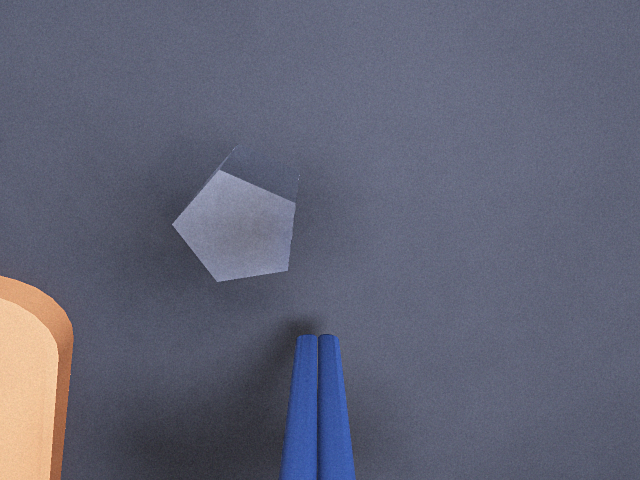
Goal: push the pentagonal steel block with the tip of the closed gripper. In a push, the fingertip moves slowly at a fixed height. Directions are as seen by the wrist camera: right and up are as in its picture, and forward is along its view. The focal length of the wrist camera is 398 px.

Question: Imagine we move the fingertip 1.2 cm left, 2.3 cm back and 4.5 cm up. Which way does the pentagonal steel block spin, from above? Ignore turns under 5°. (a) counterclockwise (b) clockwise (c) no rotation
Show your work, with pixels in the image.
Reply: The push goes from [317, 342] to [274, 200].
In the image, it goes mostly up.
The center of mass is at [246, 212]. Projected to the push's height, it's at [241, 224].
The push's line passes right of the center of mass.
Pushing up, right of the center of mass, turns it counterclockwise.
Answer: a

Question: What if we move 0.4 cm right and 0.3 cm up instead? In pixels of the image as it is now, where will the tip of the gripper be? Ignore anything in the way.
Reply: [328, 334]

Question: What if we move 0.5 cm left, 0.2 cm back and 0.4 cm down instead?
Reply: [301, 357]

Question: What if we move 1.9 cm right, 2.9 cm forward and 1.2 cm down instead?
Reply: [365, 352]

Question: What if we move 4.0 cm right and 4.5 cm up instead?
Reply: [437, 209]
